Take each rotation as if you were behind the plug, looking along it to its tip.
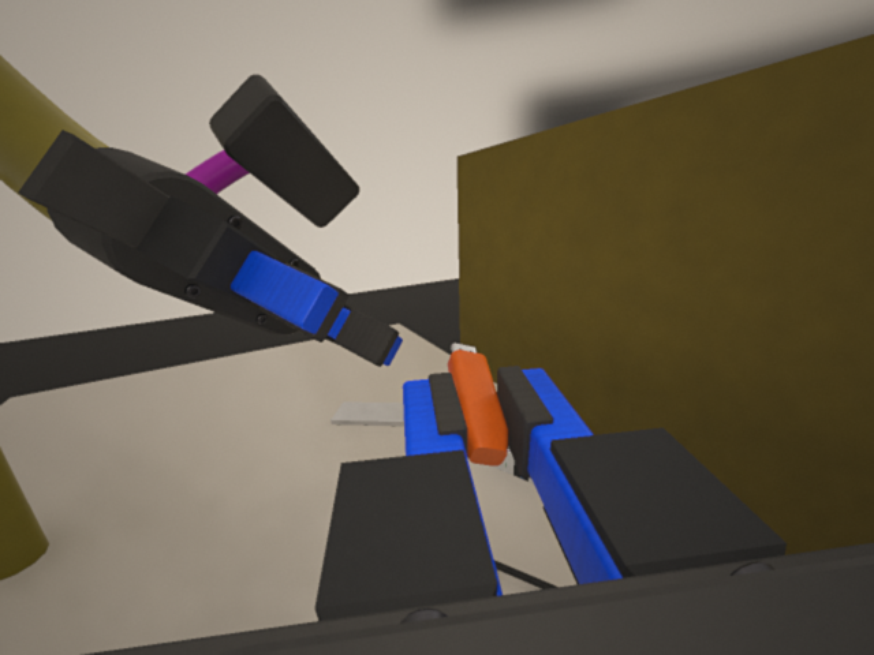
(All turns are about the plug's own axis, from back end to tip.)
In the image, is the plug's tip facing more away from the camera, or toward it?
away

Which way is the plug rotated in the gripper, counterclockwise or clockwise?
clockwise
